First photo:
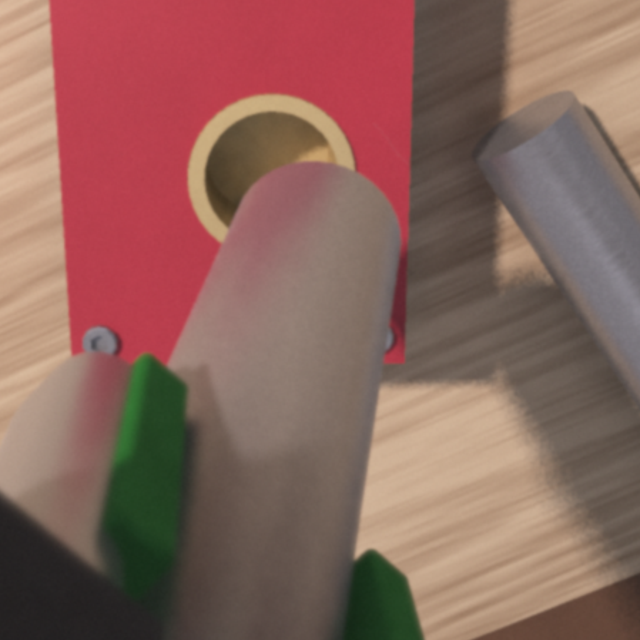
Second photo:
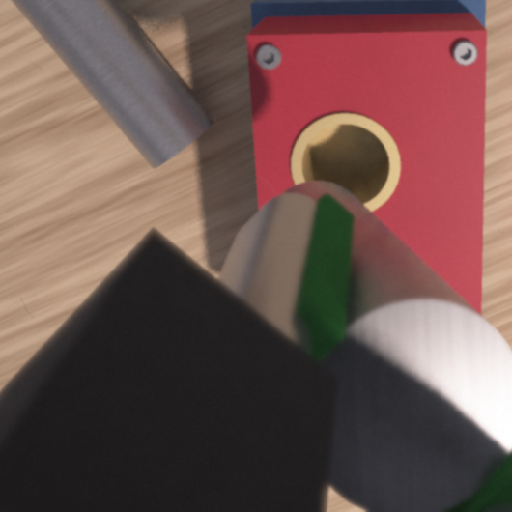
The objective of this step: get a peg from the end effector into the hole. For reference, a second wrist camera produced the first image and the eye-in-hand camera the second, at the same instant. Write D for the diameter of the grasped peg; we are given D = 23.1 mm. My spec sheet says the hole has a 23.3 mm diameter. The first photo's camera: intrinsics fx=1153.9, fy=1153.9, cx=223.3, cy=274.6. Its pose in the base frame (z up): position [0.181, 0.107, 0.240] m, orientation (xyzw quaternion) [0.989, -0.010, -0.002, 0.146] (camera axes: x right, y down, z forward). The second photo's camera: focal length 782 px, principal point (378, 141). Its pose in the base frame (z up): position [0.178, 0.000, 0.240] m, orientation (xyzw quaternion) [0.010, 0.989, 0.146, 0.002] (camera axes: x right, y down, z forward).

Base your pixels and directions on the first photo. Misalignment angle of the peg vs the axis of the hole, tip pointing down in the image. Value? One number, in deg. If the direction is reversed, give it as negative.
-11
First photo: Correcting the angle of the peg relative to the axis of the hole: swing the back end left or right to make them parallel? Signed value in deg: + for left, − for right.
-11
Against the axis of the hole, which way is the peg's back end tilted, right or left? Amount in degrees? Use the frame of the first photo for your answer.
11° left
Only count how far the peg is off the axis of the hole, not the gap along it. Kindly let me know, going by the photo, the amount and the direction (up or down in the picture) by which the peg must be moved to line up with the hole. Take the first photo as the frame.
Down, 0.7 mm
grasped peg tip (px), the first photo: (316, 239)
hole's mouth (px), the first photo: (271, 178)
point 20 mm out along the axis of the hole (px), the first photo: (276, 204)
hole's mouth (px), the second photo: (345, 166)
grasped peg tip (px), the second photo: (316, 234)
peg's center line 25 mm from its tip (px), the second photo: (332, 262)
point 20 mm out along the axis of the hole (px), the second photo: (342, 192)
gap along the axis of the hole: 43.2 mm
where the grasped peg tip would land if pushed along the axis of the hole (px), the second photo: (328, 168)
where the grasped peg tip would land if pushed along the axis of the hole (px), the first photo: (297, 174)
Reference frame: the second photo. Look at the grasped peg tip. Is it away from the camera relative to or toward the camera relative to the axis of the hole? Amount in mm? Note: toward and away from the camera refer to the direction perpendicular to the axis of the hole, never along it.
1.4 mm away
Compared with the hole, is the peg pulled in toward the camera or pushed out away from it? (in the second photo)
Pushed out
